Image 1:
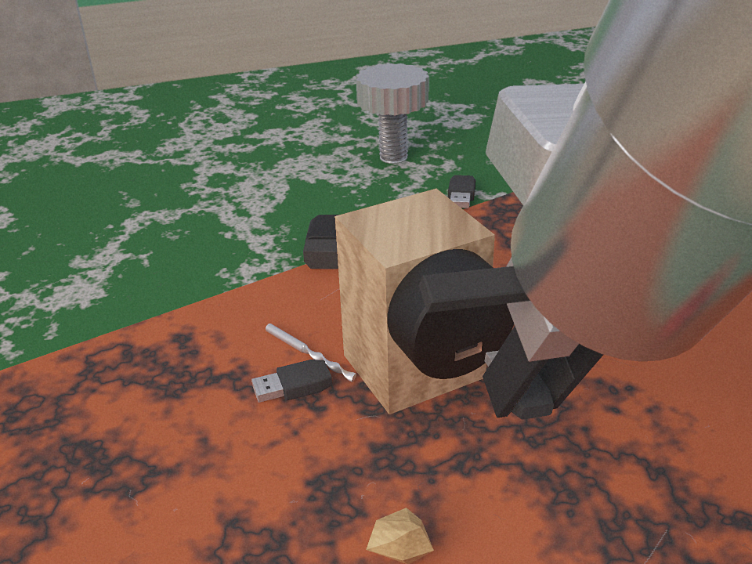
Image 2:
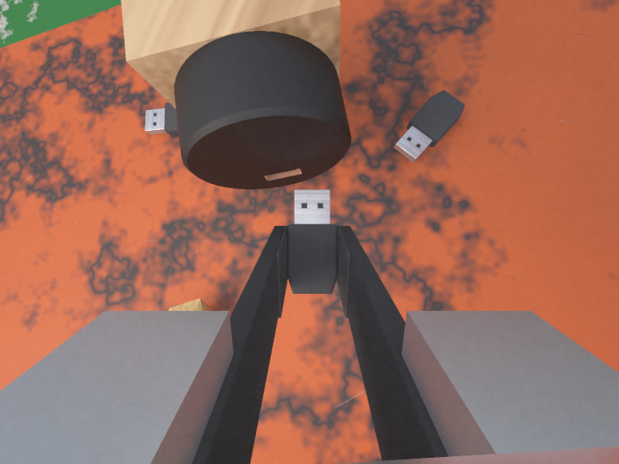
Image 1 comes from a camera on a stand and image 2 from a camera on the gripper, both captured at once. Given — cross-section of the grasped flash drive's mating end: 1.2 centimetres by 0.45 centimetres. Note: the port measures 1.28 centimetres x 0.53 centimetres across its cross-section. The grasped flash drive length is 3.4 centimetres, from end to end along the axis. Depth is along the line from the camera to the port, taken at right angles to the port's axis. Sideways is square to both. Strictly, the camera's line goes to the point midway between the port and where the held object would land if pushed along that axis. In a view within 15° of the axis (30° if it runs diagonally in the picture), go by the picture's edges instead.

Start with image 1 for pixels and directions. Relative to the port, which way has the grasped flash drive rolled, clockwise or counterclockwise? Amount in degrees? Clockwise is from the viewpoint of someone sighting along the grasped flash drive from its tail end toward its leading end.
Clockwise, 6°

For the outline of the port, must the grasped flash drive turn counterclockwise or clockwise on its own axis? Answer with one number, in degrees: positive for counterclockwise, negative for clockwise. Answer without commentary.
+6

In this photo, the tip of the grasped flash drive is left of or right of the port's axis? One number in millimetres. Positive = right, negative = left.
+7.7

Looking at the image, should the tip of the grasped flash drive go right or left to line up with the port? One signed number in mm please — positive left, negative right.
+7.7

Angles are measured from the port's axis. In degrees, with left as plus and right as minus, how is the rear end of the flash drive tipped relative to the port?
+8°
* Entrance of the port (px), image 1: (468, 351)
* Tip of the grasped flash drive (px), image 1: (498, 354)
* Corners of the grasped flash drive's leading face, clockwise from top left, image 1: (485, 352), (513, 348), (511, 357), (484, 360)
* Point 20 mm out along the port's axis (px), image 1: (496, 380)
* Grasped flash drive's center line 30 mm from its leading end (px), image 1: (532, 403)
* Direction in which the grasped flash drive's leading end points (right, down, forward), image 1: [-0.29, -0.53, 0.79]
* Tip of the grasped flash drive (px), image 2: (312, 190)
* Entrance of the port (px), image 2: (283, 174)
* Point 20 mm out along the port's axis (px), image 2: (292, 230)
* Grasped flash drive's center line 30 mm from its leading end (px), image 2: (312, 279)
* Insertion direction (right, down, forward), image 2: [-0.17, -0.97, 0.14]
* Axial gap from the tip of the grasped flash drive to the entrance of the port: 8.0 mm
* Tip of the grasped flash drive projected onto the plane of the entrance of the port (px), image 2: (308, 169)
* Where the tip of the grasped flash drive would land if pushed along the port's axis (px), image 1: (487, 343)

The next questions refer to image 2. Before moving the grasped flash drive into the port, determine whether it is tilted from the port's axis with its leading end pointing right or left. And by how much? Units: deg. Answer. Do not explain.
Right, 10°

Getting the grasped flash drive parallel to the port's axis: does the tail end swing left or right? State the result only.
Right
